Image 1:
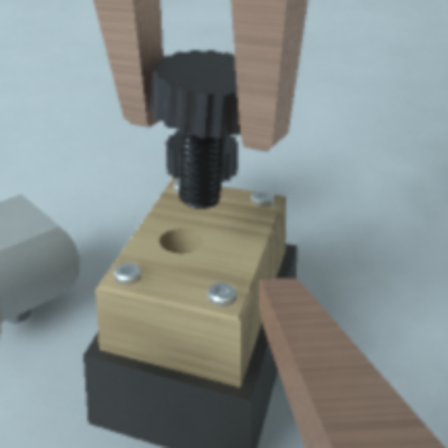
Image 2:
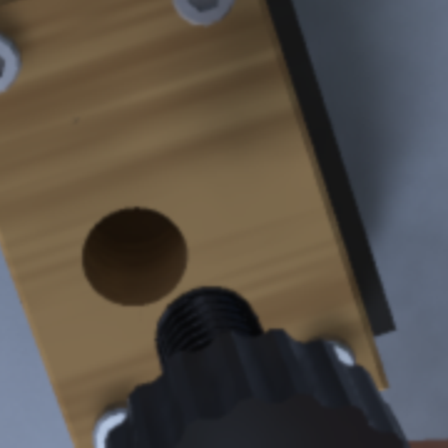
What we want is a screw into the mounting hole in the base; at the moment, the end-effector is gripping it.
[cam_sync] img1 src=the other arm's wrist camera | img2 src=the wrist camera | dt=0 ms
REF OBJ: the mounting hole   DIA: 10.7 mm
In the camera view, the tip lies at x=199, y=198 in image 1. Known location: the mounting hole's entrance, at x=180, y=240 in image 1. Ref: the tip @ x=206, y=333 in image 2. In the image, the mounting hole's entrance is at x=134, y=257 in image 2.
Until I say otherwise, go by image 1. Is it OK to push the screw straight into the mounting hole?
Not yet. Swing the screw's tail end 4° left and 4° to the far side, pivoting on its tip. Shift the screw 4.6 mm left and 4.6 mm to the far side. Then slide it straight in.
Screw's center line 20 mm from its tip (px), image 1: x=205, y=121
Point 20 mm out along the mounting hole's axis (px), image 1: x=179, y=166
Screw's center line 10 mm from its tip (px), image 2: x=224, y=388
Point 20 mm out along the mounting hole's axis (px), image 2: x=137, y=354
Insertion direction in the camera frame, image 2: [-0.08, -0.18, 0.98]
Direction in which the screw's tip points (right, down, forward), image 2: [-0.18, -0.18, 0.97]
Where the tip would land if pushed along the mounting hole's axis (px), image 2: x=199, y=265
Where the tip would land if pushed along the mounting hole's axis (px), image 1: x=200, y=252
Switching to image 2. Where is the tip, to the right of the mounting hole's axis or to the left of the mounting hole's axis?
Right
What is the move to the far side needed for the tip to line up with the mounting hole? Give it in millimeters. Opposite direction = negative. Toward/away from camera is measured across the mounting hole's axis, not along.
-1.5
